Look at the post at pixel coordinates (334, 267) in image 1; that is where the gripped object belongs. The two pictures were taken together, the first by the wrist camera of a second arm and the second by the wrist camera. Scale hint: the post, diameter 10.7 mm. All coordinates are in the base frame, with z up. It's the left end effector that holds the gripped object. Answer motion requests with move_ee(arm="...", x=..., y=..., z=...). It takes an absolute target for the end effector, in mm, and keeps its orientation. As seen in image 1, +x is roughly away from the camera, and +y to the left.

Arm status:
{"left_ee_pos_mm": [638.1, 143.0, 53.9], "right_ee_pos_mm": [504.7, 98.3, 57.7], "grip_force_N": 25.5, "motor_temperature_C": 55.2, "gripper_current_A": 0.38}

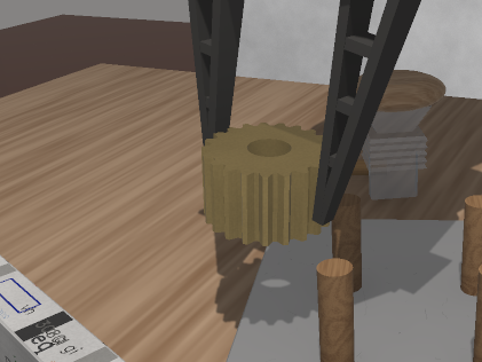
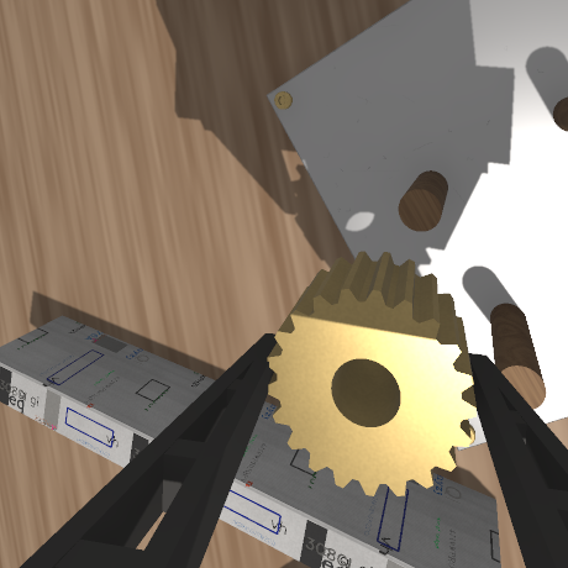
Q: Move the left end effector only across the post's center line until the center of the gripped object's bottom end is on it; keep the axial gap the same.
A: move_ee(arm="left", x=612.5, y=119.5, z=53.9)

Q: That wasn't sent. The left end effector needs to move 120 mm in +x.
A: move_ee(arm="left", x=758.1, y=143.0, z=53.9)
